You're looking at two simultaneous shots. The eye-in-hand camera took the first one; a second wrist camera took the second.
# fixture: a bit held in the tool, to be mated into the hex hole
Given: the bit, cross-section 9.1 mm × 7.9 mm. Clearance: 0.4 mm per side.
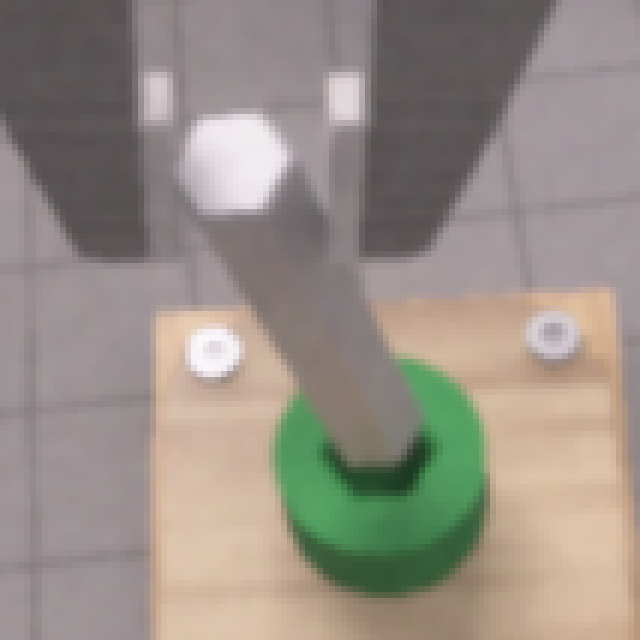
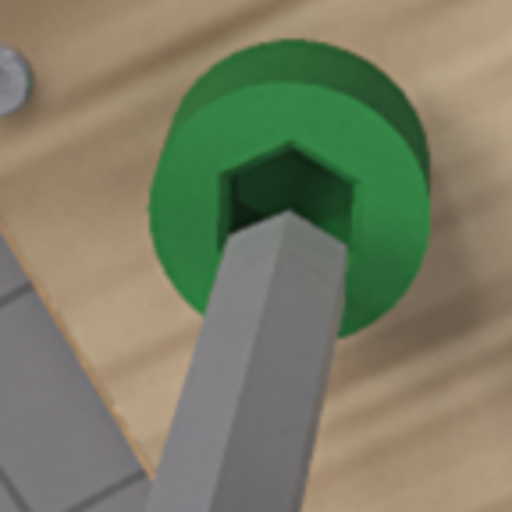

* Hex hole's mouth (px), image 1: (379, 451)
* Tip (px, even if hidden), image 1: (374, 422)
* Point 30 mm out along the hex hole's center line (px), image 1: (360, 309)
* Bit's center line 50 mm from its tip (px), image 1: (252, 203)
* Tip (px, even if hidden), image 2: (288, 267)
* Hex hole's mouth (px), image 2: (290, 217)
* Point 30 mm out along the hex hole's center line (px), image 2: (265, 375)
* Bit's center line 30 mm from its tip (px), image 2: (227, 501)
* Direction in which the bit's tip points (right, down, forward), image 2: [-0.01, -0.51, 0.86]
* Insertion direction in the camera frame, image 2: [-0.08, -0.39, 0.92]
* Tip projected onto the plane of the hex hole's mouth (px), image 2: (294, 226)
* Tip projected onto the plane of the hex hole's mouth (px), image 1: (379, 459)
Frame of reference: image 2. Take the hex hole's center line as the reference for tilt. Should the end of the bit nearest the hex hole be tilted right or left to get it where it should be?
left
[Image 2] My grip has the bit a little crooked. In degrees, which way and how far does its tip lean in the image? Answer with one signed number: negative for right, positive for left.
-3°
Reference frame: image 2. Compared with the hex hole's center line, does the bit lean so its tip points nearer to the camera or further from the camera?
Nearer
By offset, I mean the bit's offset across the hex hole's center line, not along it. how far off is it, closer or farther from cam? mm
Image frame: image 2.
farther, 0.6 mm
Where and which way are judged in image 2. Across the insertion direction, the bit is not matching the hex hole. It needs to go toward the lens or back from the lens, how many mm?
Toward the lens, 0.6 mm.
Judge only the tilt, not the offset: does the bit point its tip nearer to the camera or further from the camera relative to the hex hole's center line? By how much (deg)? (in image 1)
Further, 4 degrees
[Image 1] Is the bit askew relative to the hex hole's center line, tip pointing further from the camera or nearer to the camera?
Further
